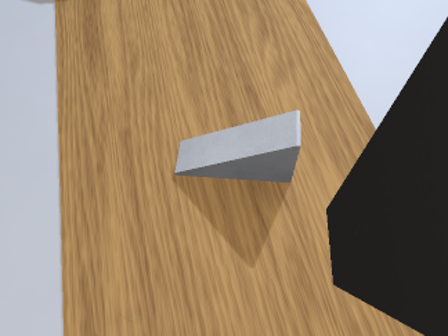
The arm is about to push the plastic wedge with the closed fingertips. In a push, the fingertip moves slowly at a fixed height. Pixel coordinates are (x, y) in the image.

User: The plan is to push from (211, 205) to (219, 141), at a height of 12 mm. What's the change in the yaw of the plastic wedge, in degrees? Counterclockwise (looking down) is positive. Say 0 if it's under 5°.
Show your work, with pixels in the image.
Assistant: In the image, it goes mostly up.
The center of mass is at (251, 151).
The push's line passes left of the center of mass.
Pushing up, left of the center of mass, turns it clockwise.
Answer: -40
